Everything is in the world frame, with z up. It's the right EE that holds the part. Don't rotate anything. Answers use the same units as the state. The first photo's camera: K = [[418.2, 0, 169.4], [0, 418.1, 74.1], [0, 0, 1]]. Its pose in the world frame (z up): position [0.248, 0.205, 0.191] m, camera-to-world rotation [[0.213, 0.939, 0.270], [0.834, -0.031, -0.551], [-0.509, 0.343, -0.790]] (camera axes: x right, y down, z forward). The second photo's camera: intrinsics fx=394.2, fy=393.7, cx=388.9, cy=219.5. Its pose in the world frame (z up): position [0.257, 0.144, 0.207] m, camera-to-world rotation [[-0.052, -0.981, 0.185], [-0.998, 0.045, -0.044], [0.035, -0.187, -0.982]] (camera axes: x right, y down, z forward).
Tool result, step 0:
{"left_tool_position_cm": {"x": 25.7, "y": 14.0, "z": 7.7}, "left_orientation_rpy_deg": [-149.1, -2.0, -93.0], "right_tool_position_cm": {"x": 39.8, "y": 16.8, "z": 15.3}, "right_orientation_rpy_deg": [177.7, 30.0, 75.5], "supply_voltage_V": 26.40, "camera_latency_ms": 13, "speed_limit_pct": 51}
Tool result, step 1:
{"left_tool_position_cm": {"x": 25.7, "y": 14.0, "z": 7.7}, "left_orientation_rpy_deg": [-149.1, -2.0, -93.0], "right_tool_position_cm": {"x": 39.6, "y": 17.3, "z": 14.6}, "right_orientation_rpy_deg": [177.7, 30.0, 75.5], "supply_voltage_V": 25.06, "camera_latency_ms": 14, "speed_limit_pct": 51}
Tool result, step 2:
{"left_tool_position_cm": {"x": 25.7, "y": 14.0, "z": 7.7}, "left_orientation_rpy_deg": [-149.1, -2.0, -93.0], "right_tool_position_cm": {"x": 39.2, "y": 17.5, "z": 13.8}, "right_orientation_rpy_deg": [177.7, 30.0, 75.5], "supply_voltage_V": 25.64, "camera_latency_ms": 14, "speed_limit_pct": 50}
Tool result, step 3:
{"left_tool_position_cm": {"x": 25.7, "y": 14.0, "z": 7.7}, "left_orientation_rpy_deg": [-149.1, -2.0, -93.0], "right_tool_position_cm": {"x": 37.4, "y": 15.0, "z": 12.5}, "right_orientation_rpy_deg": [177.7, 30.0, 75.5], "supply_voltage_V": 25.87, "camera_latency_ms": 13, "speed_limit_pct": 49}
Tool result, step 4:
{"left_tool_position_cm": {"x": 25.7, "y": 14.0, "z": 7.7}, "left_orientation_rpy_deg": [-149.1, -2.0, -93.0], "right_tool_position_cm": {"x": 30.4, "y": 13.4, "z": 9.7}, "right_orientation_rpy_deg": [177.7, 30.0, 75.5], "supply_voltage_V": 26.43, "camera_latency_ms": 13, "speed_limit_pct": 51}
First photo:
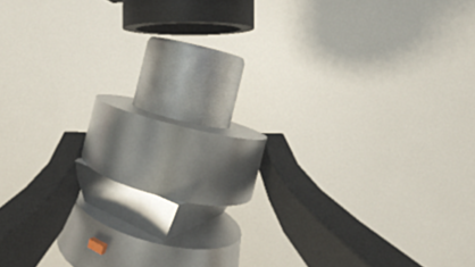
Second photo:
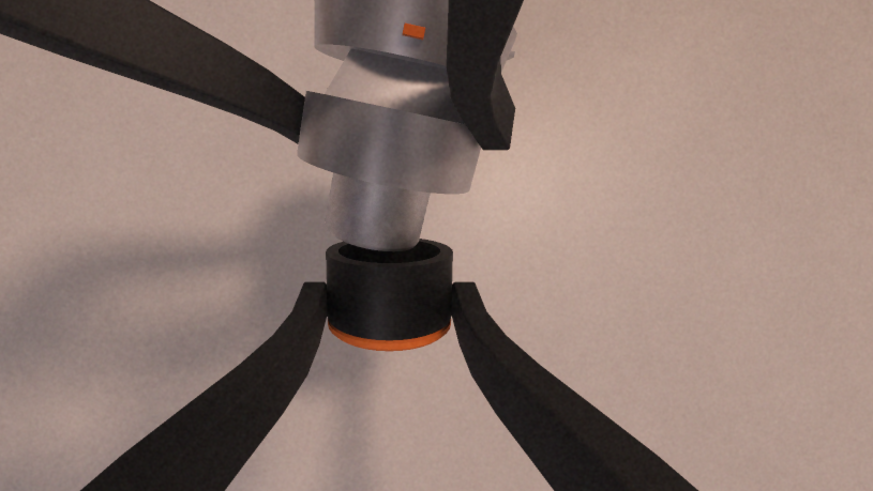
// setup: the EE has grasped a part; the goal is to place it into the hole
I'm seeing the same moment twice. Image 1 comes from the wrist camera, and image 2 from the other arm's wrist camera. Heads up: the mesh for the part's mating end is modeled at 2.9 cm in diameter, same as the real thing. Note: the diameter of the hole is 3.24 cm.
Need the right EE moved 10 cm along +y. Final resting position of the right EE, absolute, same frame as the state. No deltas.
{"x": 30.4, "y": 23.4, "z": 9.7}
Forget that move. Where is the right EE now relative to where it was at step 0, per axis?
{"x": -9.4, "y": -3.4, "z": -5.6}
